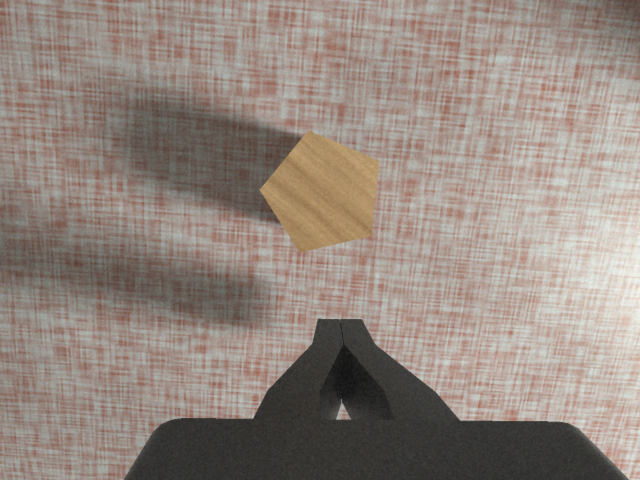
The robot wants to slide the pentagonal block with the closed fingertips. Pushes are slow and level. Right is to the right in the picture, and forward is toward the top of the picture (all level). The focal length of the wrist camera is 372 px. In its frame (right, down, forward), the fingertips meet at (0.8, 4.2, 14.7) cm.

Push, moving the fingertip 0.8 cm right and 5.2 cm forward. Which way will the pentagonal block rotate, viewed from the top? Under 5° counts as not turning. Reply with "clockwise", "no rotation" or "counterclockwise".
counterclockwise

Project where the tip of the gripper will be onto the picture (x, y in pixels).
(361, 214)

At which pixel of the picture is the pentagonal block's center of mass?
(322, 191)

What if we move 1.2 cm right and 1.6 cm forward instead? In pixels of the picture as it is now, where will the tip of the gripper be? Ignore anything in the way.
(371, 307)

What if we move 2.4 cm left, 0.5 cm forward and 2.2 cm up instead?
(270, 364)

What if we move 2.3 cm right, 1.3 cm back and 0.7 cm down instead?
(392, 366)

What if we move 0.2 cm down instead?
(338, 343)

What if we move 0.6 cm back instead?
(339, 360)
